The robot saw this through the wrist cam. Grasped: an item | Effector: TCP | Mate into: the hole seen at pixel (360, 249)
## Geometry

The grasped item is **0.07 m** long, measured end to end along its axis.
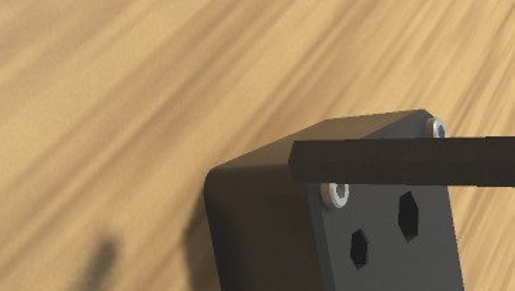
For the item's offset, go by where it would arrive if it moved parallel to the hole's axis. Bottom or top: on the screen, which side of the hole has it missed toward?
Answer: top
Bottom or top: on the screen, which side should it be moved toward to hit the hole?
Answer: bottom
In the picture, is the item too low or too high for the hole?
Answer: It's too high in the picture.
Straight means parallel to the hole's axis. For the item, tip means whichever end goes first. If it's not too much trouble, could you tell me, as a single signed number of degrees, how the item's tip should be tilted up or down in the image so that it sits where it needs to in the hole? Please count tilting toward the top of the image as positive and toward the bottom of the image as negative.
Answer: -4°
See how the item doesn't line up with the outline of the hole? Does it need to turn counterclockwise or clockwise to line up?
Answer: counterclockwise
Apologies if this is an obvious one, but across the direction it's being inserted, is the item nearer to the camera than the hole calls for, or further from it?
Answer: nearer
